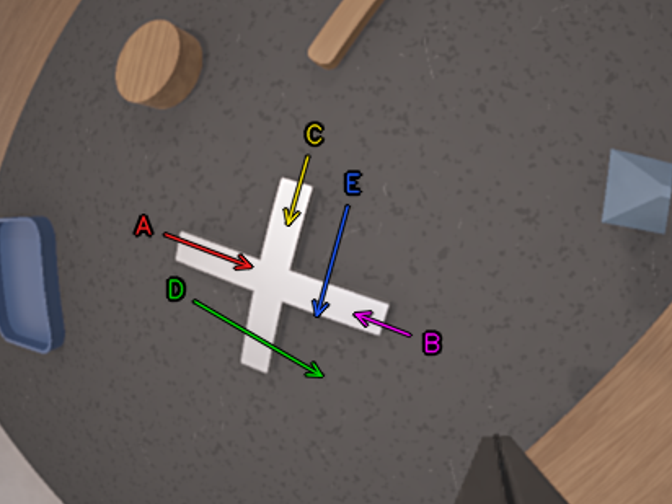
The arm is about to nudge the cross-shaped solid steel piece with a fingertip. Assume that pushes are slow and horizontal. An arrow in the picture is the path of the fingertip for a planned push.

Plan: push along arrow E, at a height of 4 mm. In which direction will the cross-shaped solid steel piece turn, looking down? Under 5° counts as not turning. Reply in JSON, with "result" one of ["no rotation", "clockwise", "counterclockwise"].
{"result": "clockwise"}
